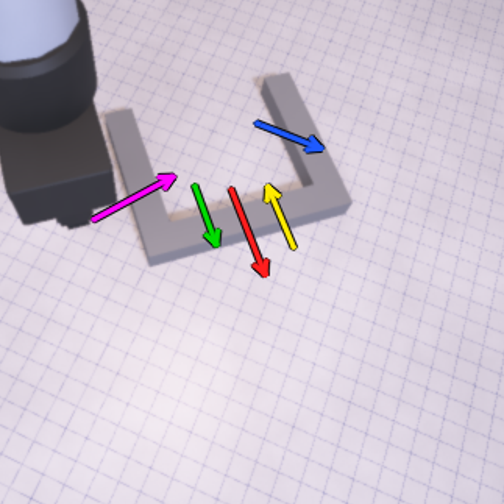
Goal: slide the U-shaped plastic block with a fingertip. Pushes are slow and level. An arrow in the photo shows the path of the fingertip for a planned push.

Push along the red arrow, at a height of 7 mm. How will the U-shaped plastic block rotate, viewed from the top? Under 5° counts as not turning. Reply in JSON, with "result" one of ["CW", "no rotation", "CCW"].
{"result": "no rotation"}
